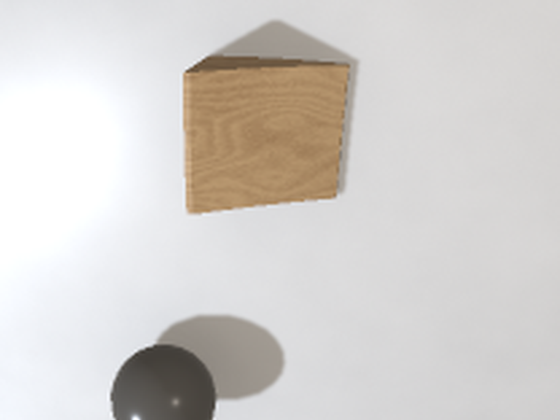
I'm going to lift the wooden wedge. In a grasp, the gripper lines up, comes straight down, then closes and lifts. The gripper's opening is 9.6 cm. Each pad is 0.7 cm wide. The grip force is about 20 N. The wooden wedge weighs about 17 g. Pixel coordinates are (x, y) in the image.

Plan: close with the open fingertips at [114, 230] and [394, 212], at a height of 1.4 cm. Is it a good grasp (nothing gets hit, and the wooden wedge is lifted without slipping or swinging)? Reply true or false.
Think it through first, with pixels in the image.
Way in: clear.
Between the pads: nothing. They close 0.1 cm to the side of it.
Answer: false
